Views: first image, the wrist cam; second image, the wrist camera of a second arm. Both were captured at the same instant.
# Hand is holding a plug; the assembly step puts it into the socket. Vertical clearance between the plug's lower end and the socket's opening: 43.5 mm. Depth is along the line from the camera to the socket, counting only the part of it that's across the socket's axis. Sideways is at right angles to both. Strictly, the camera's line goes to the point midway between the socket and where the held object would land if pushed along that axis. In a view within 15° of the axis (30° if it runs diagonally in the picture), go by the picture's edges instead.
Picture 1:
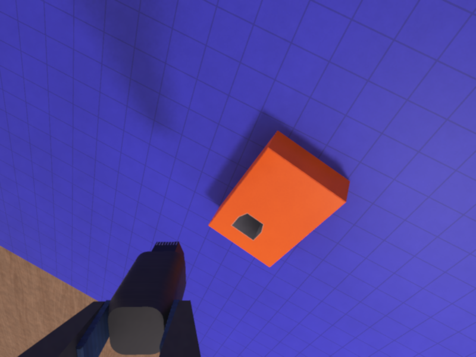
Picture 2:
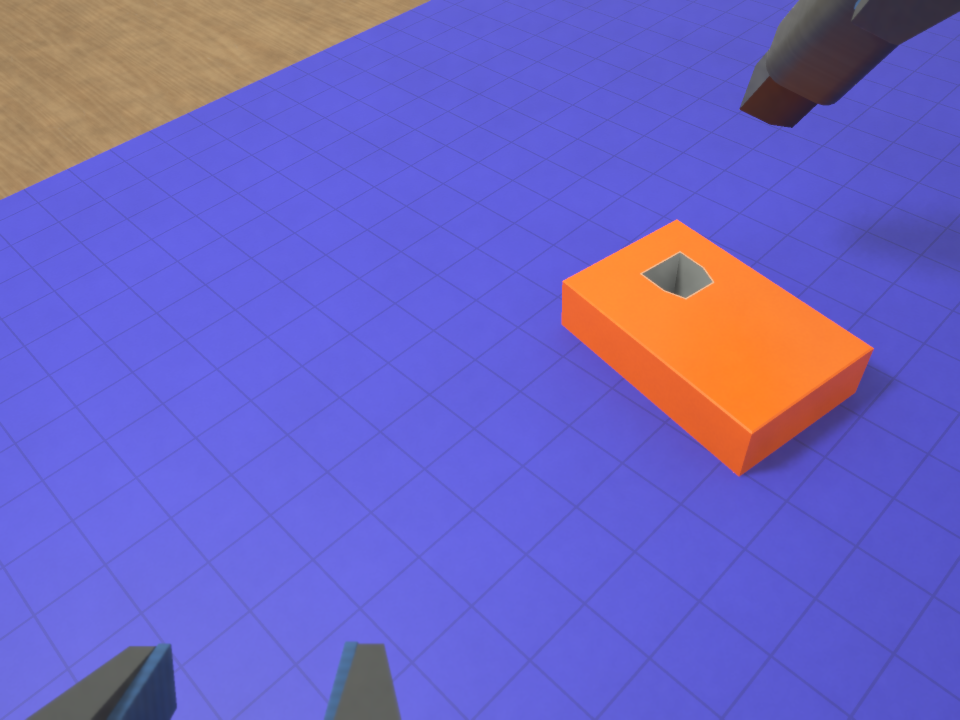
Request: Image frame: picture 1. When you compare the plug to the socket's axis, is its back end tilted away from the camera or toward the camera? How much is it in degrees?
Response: toward, 31 degrees
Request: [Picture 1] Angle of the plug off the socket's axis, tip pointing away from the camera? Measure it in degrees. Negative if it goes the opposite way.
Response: 31
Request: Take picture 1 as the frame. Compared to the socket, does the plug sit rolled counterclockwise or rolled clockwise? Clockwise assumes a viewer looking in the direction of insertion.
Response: counterclockwise
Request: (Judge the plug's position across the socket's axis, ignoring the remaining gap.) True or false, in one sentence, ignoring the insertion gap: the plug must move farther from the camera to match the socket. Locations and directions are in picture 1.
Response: True, it must move farther from the camera.
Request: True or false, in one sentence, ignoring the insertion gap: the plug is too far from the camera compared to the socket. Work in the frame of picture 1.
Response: False, it is not too far from the camera.
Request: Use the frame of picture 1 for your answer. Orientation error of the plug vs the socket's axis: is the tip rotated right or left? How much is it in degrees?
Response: left, 8 degrees
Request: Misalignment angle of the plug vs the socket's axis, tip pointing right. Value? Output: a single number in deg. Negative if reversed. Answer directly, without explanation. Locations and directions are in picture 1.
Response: -8
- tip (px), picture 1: (168, 256)
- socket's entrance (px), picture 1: (248, 225)
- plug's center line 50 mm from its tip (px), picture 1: (140, 321)
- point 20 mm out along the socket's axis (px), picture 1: (236, 251)
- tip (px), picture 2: (772, 100)
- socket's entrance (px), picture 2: (679, 276)
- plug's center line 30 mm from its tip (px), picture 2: (842, 26)
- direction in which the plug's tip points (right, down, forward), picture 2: [-0.18, 0.24, 0.95]
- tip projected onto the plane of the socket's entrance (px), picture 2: (742, 234)
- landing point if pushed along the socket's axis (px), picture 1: (207, 200)
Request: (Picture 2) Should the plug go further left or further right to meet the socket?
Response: left
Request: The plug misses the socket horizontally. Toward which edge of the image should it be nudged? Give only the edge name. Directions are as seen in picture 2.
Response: left
